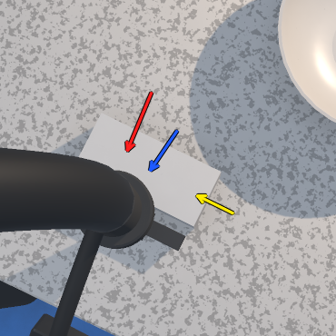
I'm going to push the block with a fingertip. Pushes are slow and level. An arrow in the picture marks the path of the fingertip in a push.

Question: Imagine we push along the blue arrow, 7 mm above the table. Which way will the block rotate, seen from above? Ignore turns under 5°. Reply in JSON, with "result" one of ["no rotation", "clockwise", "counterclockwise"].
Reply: {"result": "no rotation"}

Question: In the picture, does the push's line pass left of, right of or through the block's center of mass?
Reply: Through it

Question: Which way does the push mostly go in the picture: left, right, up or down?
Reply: down
